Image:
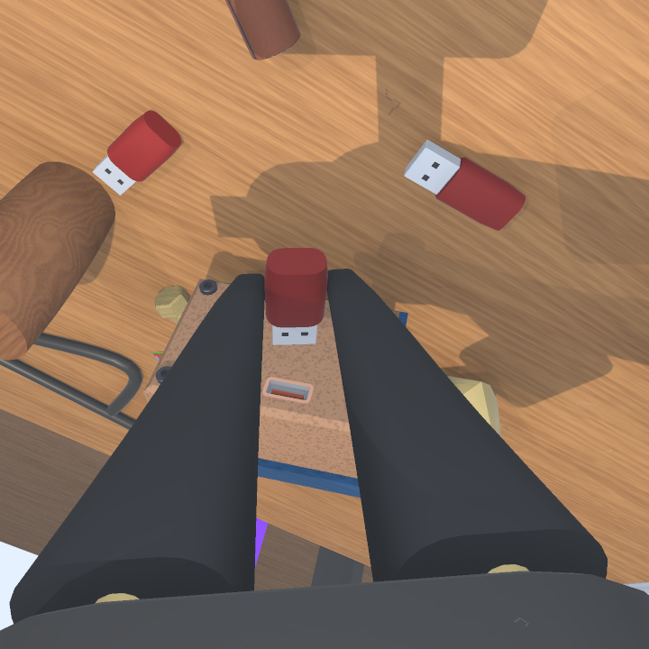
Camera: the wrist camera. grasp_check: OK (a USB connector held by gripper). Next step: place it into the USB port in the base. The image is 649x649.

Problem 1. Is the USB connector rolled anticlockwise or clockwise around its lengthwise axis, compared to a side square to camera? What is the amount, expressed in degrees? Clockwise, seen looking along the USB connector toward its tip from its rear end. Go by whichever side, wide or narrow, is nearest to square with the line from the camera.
4° anticlockwise
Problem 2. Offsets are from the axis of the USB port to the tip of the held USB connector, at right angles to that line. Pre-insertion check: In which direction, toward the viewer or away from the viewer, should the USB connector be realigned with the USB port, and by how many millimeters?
Toward the viewer, 6 mm
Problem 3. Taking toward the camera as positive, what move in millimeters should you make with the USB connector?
6 mm
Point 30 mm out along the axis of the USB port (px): [283, 323]
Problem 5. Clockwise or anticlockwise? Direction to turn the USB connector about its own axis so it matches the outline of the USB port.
Clockwise
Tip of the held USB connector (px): [294, 338]
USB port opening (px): [288, 390]
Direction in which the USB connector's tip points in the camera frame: [-0.06, 0.53, 0.84]
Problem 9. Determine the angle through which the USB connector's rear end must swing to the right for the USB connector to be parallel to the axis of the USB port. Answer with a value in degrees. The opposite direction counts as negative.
-3
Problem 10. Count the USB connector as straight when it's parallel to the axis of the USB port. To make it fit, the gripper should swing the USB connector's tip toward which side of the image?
Right
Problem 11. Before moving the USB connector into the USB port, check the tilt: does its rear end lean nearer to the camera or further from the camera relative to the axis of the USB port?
Nearer
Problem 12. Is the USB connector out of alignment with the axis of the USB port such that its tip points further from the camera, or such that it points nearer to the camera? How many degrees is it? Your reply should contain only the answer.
8° further
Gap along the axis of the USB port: 17 mm
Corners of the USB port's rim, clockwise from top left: [270, 379], [310, 387], [306, 400], [265, 392]
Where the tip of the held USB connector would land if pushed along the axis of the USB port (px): [295, 373]
